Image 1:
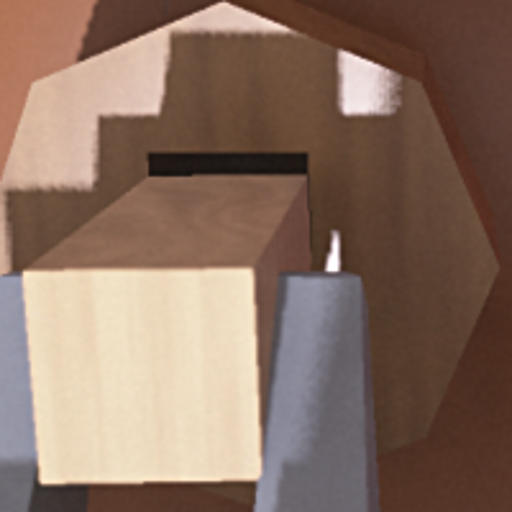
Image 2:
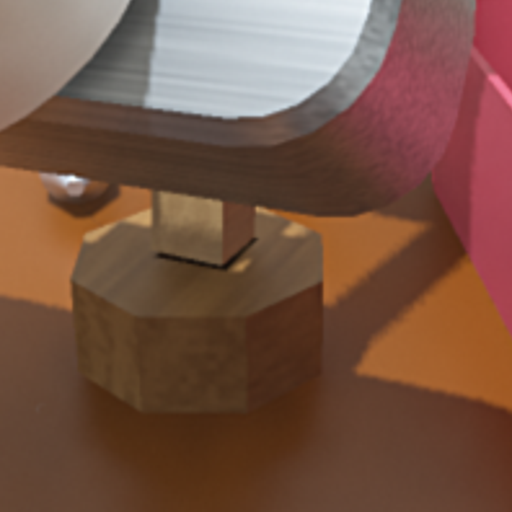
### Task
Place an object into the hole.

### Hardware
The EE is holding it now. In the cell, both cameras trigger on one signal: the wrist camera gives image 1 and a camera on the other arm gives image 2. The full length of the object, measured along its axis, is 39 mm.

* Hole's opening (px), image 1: (232, 229)
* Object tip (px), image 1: (232, 252)
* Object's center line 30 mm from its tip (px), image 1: (172, 338)
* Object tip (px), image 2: (203, 243)
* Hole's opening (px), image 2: (207, 247)
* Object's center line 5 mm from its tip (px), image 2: (203, 221)
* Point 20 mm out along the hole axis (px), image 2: (204, 162)
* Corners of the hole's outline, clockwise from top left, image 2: (154, 256), (189, 225), (258, 238), (225, 271)
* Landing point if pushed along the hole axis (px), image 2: (203, 251)
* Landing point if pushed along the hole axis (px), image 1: (235, 247)

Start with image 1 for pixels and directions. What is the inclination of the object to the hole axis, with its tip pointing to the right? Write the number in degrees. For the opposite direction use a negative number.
-1

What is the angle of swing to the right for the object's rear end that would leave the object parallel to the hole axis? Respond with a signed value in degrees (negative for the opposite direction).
-1

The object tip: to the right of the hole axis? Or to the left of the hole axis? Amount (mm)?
Right, 0.3 mm

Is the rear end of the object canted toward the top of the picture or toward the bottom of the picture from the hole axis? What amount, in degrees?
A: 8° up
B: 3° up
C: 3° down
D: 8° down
B

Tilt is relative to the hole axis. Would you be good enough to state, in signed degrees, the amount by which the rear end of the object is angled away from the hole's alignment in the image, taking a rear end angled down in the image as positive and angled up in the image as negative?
-3°

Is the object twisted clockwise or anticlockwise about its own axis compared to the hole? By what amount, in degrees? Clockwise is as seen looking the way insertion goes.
0°

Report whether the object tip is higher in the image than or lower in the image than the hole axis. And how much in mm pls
Lower, 2.0 mm

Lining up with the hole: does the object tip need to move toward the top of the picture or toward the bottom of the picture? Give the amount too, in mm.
Up, 2.0 mm

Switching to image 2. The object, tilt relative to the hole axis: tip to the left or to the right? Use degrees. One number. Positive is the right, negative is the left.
-2

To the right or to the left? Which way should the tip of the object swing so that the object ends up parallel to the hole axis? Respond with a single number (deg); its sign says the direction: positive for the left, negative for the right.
-2

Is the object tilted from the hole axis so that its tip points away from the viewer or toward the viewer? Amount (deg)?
Toward, 2°
